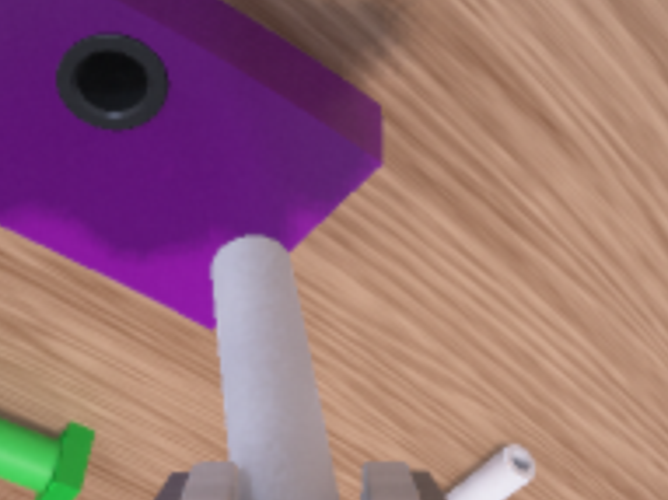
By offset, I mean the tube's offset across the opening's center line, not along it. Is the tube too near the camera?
No
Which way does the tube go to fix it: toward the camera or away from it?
Toward the camera, 7.6 mm.
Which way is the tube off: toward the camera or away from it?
Away from the camera, 7.6 mm.
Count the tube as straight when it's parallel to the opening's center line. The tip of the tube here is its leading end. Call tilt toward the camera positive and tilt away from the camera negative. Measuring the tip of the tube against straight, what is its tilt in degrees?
-8.2°
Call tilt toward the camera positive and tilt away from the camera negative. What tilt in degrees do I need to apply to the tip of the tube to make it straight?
+8.2°
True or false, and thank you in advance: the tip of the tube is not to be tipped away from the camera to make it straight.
True
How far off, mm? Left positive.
-38.3 mm
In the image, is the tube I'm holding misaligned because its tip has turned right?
No
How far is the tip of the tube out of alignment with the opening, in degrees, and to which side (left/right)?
8.5 degrees, left
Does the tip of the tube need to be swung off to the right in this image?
Yes.
